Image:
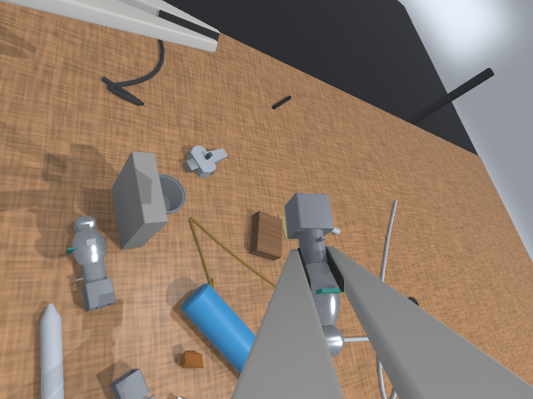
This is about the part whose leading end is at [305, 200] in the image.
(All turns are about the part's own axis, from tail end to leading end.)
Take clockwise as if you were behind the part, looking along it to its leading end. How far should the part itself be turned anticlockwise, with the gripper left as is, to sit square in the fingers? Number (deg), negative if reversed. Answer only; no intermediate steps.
+17.5
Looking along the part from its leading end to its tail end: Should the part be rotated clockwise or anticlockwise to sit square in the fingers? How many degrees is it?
17.5 deg clockwise
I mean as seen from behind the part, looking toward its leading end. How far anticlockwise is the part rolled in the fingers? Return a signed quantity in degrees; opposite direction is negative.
-17.5
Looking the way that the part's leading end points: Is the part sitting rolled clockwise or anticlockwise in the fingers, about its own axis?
clockwise
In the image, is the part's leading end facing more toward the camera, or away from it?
away
